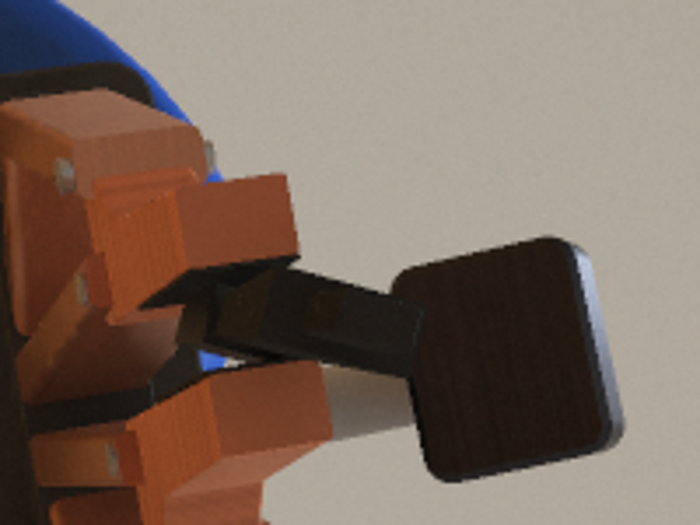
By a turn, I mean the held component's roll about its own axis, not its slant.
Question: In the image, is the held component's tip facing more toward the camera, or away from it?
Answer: Toward
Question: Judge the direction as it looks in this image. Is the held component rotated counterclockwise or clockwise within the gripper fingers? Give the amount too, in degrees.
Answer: Clockwise, 23°
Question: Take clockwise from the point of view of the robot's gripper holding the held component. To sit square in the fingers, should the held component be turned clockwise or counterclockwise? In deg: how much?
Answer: Clockwise, 23°
